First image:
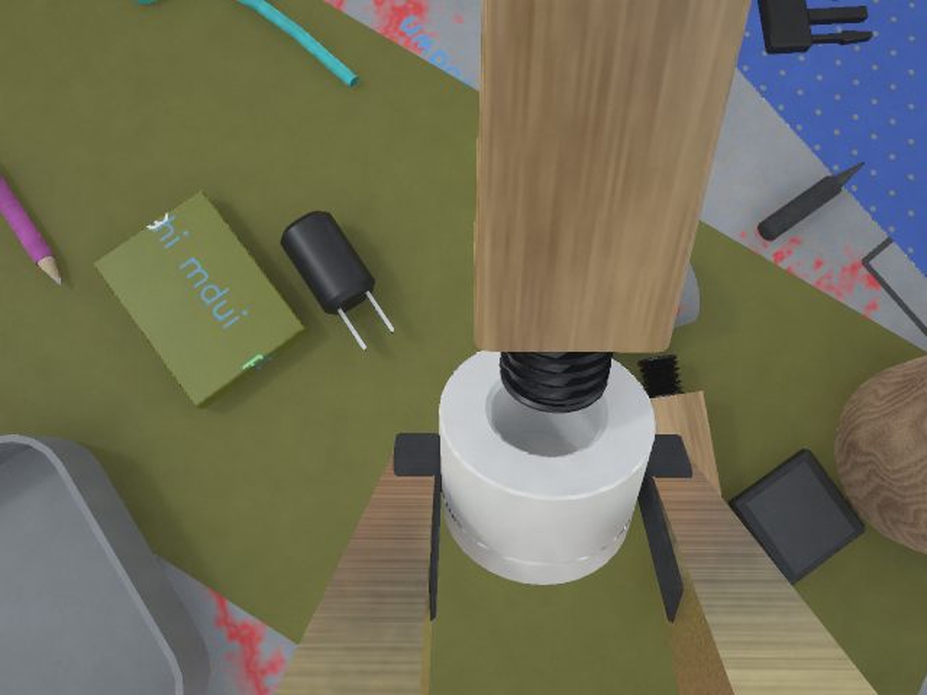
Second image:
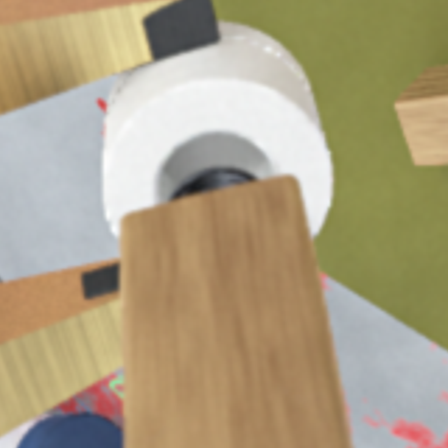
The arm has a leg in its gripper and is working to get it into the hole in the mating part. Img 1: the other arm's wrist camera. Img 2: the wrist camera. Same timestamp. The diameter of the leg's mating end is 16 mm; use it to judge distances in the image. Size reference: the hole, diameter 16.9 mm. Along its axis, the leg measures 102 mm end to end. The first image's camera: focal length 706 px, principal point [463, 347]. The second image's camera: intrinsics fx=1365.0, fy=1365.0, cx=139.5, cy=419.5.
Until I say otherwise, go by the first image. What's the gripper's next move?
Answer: It's lined up and straight, so push it straight in.
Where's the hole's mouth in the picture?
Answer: [546, 408]
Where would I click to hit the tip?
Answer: [553, 375]
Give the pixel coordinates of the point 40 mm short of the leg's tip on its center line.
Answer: [586, 108]
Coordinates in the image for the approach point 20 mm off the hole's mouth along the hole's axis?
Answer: [558, 306]
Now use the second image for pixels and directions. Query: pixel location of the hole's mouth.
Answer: [217, 190]
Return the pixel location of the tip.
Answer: [220, 216]
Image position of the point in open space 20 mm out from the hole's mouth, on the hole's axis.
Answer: [225, 258]
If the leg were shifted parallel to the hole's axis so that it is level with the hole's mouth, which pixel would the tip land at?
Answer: [217, 192]
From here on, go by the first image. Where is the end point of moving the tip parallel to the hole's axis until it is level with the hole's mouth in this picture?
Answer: [548, 408]
